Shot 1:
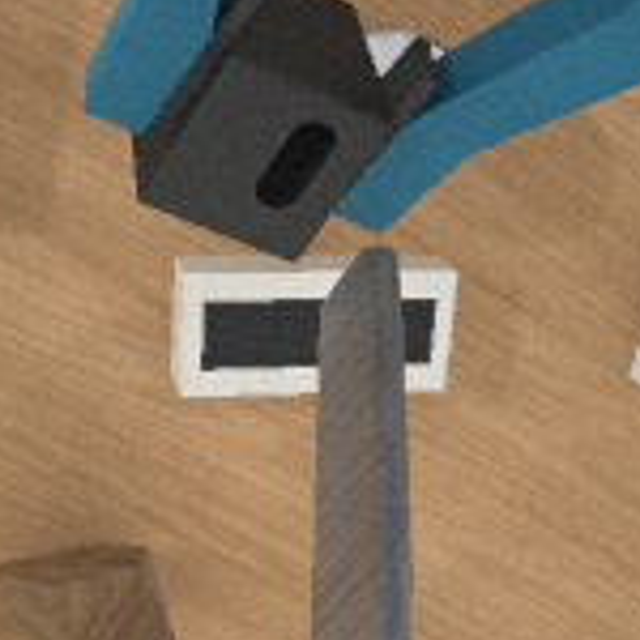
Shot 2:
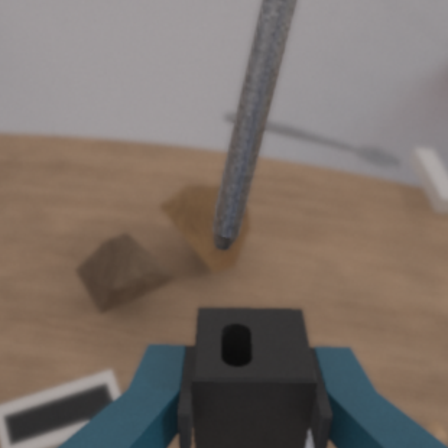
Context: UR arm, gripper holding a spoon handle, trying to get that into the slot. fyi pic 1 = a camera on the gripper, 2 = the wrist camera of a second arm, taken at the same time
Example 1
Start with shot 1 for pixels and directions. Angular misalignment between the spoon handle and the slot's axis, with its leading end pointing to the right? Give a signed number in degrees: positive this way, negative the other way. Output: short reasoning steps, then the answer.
Leading end at (358, 271)
50 mm back along its center line: (360, 529)
If it were straight, that would be at (433, 566)
The difference has a component of 62.7 px to the left
At about 9.96 px/mm, that's 62.7 / 9.96 = 6.3 mm
Its tail end leans asin(6.3 / 50) = 7° that way, so its leading end points to the right
So: 7
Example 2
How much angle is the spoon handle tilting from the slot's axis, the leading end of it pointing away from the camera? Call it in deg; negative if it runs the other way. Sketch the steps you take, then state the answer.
If it were straight, the spoon handle would be seen about 38° from end-on
It's seen about 31° from end-on
Its tail end leans 38 - 31 = 7° nearer to the camera, so its leading end points further from the camera
So: 7
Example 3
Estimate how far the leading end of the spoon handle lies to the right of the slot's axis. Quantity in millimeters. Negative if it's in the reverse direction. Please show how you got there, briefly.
Leading end at (358, 271), slot at (295, 165)
Gap along the axis ≈ 26.4 mm
Pushed straight in, it lands at (328, 157)
Its miss has a component of 33.7 px to the right
Scale that way ≈ 7.39 px/mm
Offset = 33.7 / 7.39 = 4.6 mm
So: 4.6
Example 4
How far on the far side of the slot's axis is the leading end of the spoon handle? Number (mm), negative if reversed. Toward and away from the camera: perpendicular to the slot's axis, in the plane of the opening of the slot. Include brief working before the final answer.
Shot 1: leading end at (358, 271), slot at (295, 165)
Shot 2: leading end at (222, 239), slot at (236, 344)
Let g be the gap along the axis, d the offset away from shot 1's camera, and s the offset to the right in shot 1
s ≈ 4.6 mm
In shot 1 it looks 14.6 mm out along the axis: 0.56 g + 0.83 d - 0.02 s = 14.6
In shot 2 it looks 19.0 mm out along the axis: 0.79 g + 0.43 d - 0.43 s = 19.0
Solving: g = 26.7 mm, d = -0.3 mm
So: -0.3
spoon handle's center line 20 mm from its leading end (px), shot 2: (246, 137)
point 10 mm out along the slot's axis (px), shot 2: (237, 305)
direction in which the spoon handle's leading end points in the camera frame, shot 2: [-0.19, 0.75, 0.63]
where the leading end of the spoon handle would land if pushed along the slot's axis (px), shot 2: (221, 353)
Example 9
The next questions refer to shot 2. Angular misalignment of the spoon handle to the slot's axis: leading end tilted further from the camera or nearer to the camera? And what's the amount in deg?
further, 1°
